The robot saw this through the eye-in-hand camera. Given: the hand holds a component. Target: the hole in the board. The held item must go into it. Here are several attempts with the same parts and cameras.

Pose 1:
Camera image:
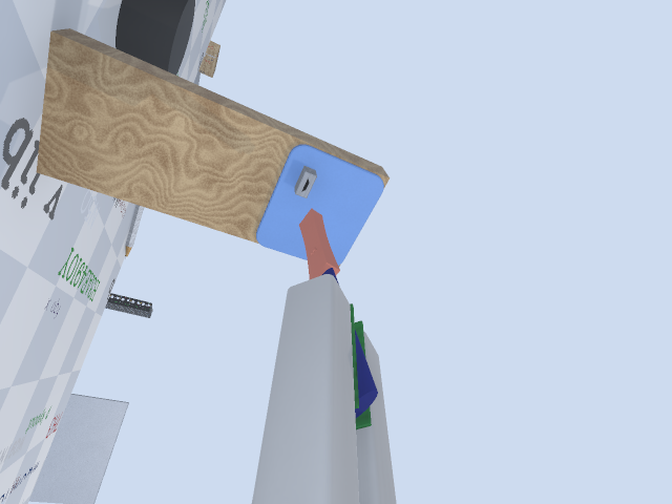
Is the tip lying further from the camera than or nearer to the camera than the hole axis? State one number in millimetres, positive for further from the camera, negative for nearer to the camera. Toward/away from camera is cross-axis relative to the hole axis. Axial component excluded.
1.4
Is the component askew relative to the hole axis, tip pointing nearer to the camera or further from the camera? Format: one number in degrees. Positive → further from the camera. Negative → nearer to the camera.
3
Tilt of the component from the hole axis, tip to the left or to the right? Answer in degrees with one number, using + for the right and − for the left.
-2
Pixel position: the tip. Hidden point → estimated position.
(308, 213)
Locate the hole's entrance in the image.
(306, 185)
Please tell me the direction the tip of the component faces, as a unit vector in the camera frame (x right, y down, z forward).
[-0.16, -0.49, 0.86]

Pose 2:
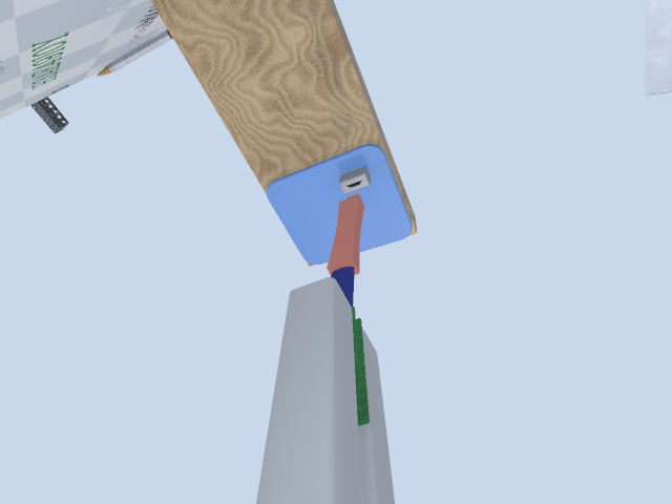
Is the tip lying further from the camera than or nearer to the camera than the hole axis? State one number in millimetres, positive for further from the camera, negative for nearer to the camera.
0.0
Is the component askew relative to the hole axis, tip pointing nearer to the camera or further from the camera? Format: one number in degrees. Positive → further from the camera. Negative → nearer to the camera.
0
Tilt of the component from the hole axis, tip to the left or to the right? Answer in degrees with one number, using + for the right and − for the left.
0
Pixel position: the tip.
(353, 196)
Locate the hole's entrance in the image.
(354, 184)
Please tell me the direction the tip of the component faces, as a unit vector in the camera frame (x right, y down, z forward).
[0.10, -0.58, 0.81]

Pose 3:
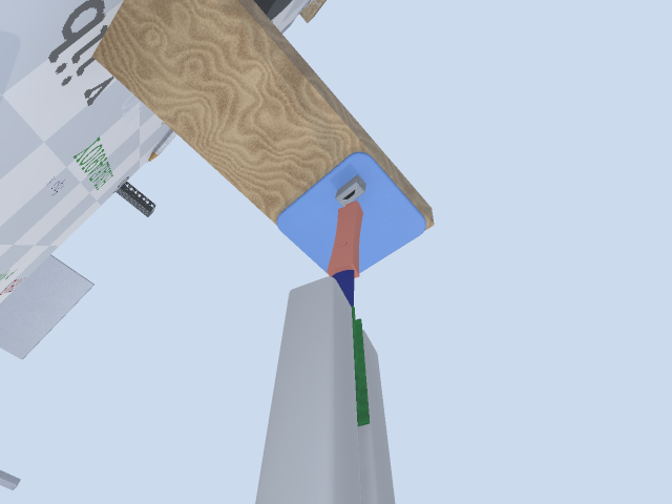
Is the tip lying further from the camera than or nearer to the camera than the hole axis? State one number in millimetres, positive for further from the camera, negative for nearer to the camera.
-0.8
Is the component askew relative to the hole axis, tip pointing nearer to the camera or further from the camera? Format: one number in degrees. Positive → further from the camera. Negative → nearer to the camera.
2
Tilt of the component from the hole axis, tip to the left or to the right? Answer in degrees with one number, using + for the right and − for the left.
-2
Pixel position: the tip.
(351, 203)
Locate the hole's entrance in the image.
(349, 195)
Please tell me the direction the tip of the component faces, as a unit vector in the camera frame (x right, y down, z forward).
[0.09, -0.55, 0.83]

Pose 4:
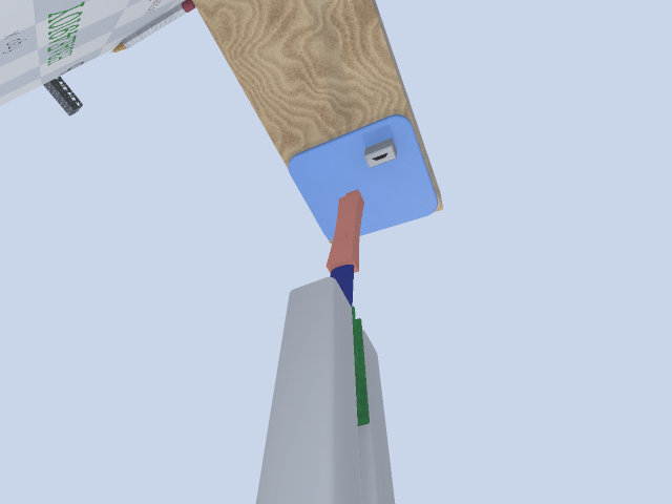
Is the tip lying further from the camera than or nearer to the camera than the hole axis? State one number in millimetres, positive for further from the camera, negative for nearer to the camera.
8.3
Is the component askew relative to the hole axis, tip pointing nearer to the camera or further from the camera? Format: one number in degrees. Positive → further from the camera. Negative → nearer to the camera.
1
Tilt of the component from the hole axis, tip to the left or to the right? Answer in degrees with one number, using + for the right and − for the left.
-1
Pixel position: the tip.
(352, 191)
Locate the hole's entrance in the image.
(380, 157)
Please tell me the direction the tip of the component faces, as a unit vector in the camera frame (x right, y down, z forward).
[0.10, -0.60, 0.79]

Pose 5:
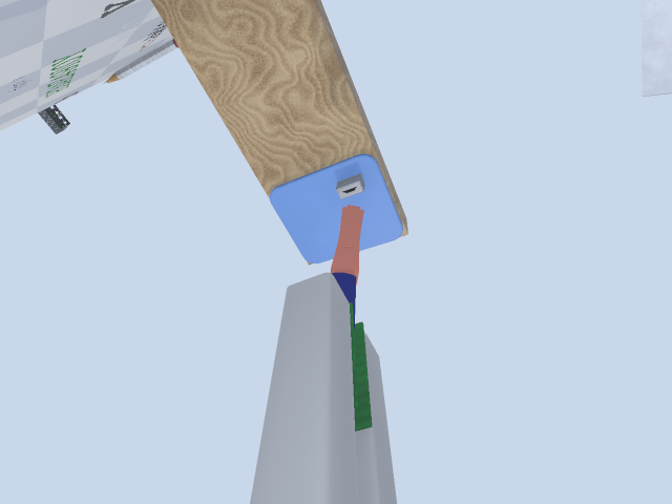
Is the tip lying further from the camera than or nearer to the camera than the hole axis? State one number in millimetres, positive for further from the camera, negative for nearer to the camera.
-4.2
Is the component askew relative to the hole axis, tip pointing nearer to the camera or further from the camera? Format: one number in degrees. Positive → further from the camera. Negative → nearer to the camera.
3
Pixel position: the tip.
(353, 206)
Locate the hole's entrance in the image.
(350, 190)
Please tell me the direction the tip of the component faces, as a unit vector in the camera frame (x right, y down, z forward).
[0.10, -0.53, 0.84]

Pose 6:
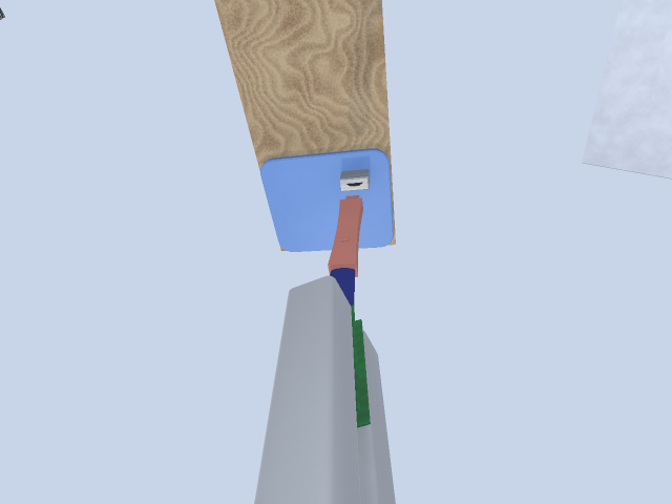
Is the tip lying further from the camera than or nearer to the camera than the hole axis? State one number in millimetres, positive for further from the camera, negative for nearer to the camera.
0.0
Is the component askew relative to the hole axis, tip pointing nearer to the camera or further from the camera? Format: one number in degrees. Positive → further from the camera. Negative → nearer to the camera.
0
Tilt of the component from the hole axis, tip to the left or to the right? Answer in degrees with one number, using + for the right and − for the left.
0
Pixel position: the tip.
(352, 196)
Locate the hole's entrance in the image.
(354, 184)
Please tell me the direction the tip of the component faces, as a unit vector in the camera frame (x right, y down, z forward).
[0.10, -0.58, 0.81]
